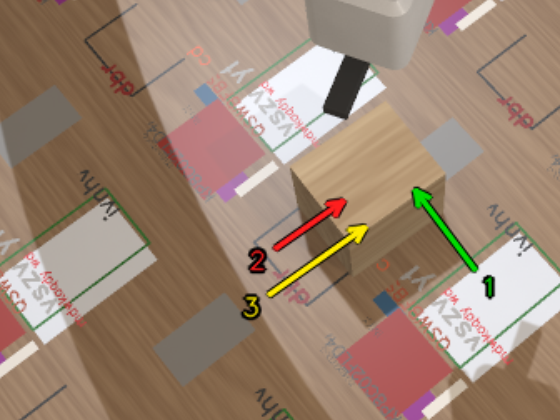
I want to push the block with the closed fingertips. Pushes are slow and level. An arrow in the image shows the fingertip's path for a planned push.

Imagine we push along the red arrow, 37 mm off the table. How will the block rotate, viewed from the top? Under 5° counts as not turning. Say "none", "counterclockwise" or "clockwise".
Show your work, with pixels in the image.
The push goes from (276, 248) to (342, 201).
In the image, it goes mostly right.
The center of mass is at (369, 190). Projected to the push's height, it's at (368, 184).
The push's line passes through the center of mass.
Pushing right, through the center of mass, slides it with almost no turn.
Answer: none
